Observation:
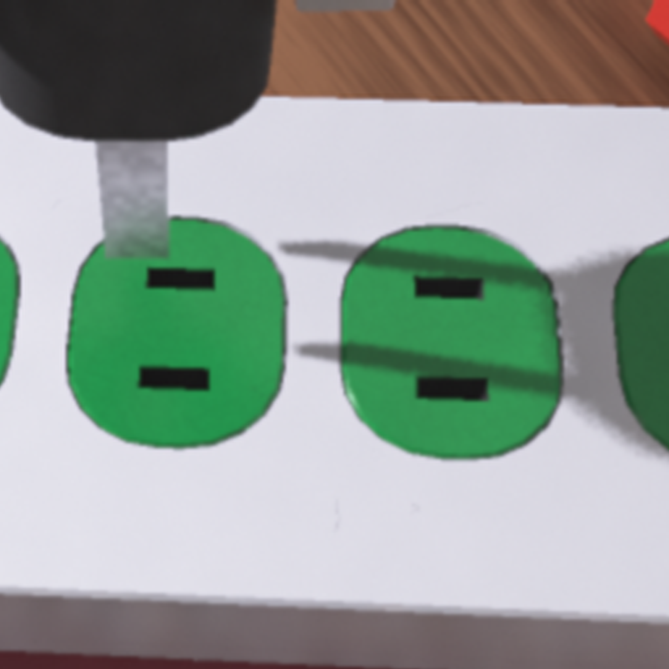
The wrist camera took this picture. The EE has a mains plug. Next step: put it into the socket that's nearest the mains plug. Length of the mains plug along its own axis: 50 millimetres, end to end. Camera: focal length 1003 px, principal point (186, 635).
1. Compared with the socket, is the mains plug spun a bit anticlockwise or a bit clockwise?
anticlockwise
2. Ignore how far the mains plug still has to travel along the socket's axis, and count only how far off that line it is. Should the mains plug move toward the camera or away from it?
toward
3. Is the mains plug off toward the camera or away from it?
away
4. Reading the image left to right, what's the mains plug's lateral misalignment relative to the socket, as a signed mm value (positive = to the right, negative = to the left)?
-3.3 mm
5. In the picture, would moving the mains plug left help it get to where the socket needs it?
No
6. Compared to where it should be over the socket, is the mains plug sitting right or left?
left
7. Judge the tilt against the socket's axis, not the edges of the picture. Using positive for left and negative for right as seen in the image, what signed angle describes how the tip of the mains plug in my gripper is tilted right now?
2°
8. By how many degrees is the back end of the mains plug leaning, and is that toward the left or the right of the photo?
2°, toward the right.
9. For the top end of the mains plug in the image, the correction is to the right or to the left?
left
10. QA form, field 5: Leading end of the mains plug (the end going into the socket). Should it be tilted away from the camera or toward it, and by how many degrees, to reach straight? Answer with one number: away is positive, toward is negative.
3°
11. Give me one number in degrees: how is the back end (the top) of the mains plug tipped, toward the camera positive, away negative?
-3°
